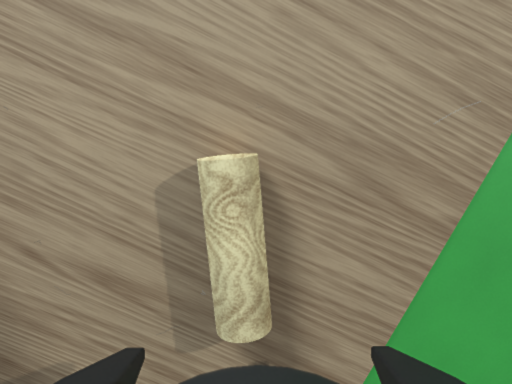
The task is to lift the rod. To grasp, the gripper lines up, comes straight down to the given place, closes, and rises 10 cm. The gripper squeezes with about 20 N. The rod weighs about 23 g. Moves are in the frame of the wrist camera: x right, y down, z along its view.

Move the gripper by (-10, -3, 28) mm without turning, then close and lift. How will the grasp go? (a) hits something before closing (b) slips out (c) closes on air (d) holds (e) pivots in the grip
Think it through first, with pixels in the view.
Open fingertips: (141, 319) and (328, 318)
Their height above the table: 10 mm
Way in: clear.
The fingers overlap it by 15 mm from their tips.
Width at the pads: 24 mm
Once gripped, the pads press on it head-on.
Weight: about 23 g
Center of mass: (236, 245), 37 mm horizontally from the middle of where it's gripped
The pads can hold that.
Answer: d
